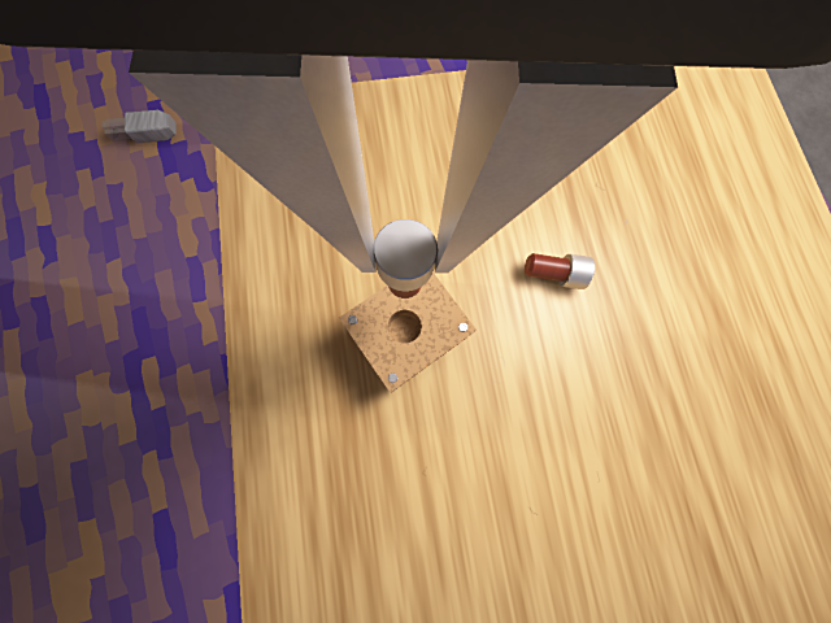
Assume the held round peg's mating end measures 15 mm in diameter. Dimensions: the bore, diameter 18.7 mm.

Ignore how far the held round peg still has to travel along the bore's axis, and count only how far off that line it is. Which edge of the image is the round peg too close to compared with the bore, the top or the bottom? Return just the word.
top
